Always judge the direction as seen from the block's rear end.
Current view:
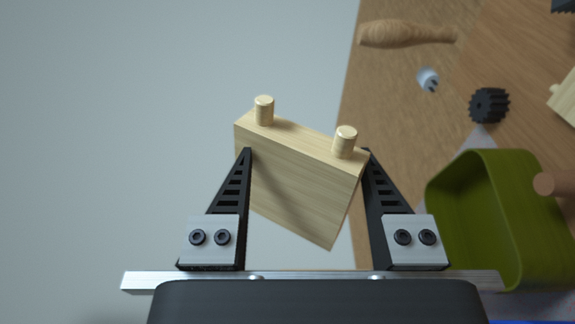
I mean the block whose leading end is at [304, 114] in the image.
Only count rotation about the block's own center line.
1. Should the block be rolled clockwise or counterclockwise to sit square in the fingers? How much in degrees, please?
29° clockwise
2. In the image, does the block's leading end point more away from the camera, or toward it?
Toward
